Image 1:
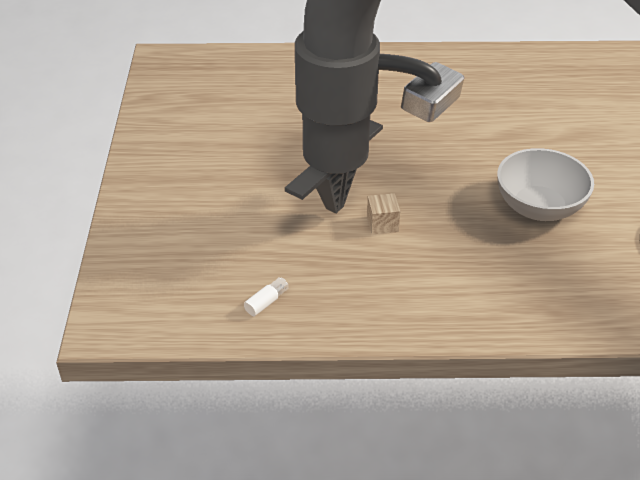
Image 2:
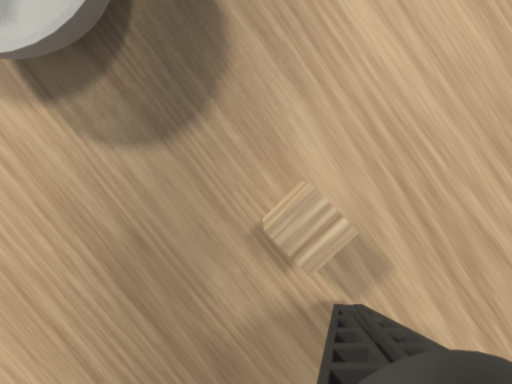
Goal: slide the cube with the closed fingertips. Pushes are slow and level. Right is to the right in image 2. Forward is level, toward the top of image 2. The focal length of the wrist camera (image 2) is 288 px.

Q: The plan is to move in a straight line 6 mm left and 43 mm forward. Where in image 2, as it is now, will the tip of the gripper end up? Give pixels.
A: (338, 224)

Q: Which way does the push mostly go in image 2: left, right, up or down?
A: up

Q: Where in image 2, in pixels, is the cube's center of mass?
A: (305, 224)

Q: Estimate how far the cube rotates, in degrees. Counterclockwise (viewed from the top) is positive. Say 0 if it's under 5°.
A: 31
